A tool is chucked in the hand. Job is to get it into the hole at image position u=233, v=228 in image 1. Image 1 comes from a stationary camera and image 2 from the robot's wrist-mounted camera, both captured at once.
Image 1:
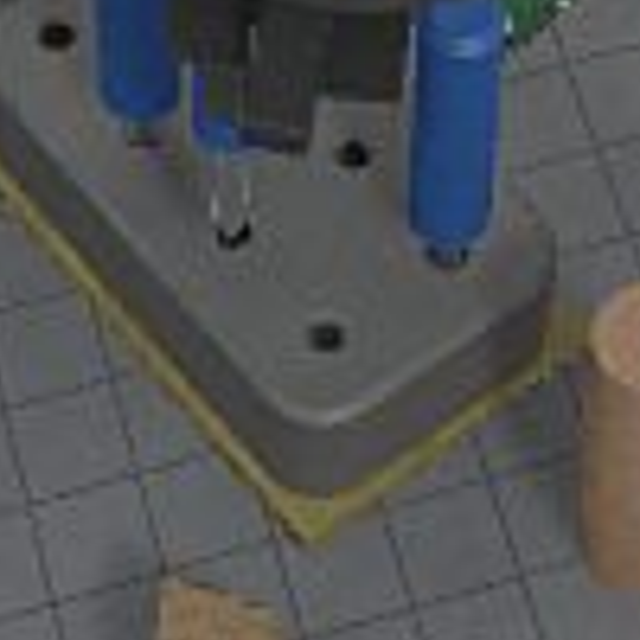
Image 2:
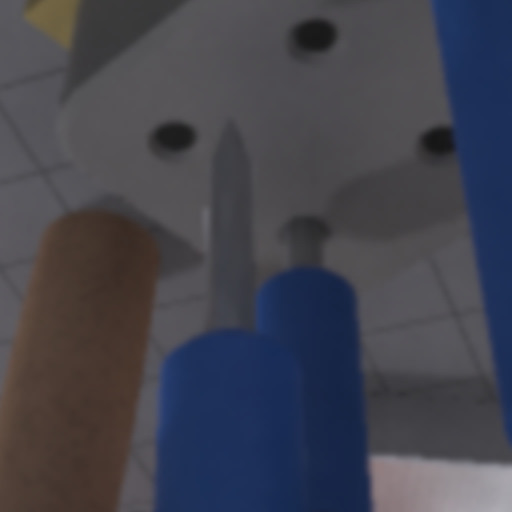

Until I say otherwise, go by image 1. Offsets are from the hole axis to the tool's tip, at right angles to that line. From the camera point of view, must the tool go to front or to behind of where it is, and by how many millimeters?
To behind, 10.4 mm
